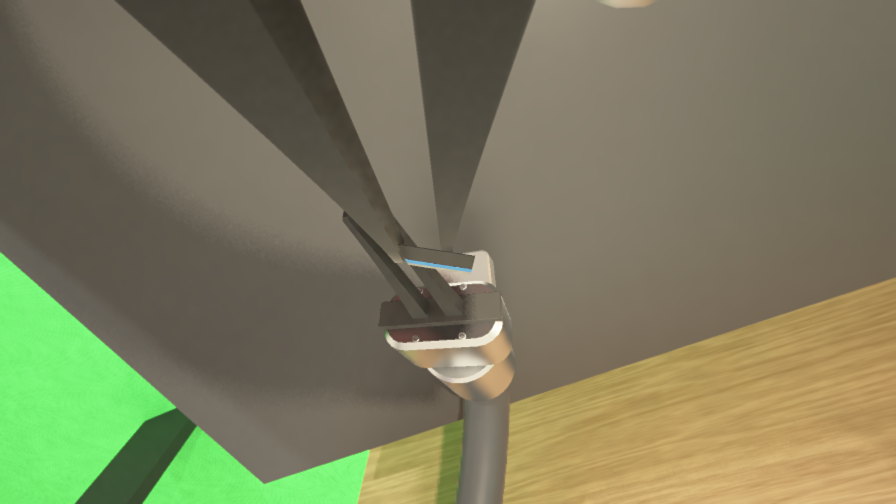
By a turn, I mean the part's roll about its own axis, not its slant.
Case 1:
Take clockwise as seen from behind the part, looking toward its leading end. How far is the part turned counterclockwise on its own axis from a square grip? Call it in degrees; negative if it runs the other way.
-11
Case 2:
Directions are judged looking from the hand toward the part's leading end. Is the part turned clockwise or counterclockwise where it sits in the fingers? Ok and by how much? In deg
Clockwise, 11°
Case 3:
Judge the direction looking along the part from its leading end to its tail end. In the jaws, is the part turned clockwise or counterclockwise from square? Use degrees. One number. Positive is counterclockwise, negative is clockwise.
11
